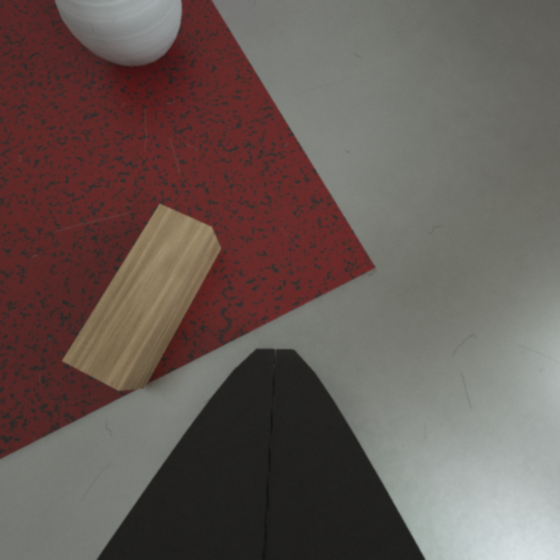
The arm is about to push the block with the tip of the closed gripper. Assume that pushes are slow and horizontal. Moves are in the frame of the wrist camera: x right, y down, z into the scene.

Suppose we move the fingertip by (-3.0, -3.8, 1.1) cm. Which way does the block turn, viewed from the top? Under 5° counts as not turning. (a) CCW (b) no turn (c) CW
a

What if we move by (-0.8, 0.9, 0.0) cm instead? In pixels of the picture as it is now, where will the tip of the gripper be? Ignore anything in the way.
(250, 382)

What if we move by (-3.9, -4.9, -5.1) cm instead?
(72, 161)

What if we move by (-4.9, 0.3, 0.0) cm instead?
(131, 367)
